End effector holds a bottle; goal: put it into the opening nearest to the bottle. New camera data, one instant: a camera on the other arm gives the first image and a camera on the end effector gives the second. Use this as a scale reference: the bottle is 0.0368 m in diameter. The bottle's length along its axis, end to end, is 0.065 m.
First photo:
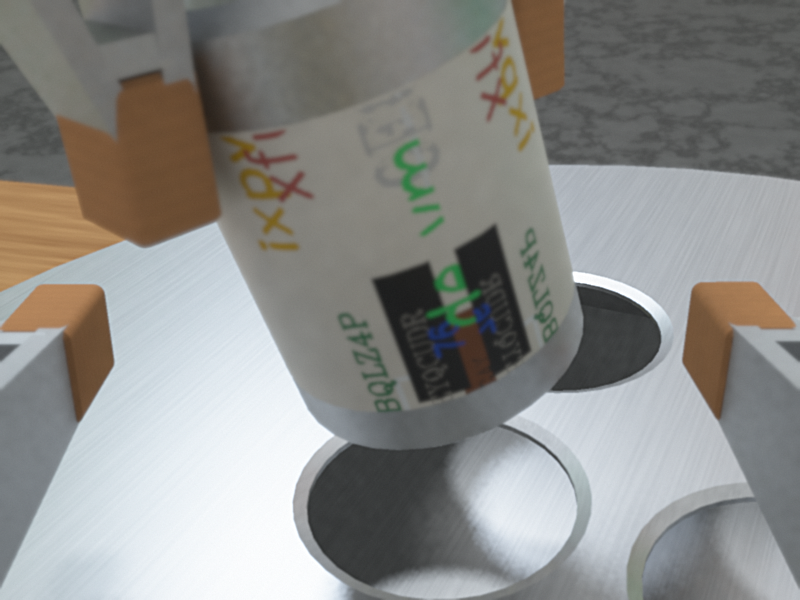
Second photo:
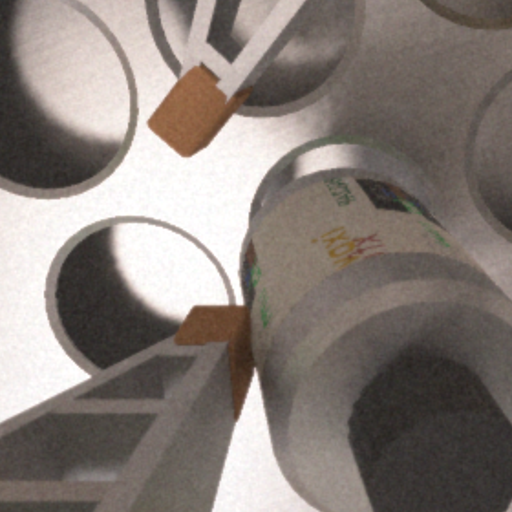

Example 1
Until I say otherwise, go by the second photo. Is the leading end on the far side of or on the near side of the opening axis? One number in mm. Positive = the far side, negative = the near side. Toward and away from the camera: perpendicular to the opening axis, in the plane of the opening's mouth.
-1
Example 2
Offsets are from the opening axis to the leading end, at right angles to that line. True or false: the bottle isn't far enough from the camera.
True
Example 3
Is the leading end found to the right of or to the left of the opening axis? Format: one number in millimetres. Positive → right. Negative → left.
0
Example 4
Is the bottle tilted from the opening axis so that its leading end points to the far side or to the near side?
near side
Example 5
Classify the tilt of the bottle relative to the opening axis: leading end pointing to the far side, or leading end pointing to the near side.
near side
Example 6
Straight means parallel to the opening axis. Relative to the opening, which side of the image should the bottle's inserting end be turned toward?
Right
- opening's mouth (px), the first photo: [440, 490]
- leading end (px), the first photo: [441, 353]
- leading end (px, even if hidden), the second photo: [339, 263]
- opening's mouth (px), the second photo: [346, 235]
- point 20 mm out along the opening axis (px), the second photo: [341, 263]
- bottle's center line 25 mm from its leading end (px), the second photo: [369, 322]
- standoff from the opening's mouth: 23 mm
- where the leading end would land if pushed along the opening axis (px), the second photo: [345, 230]
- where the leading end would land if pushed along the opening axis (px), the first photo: [447, 493]
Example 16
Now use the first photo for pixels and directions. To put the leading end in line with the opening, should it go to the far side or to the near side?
far side
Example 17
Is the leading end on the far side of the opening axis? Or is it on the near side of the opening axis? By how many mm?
1 mm to the near side
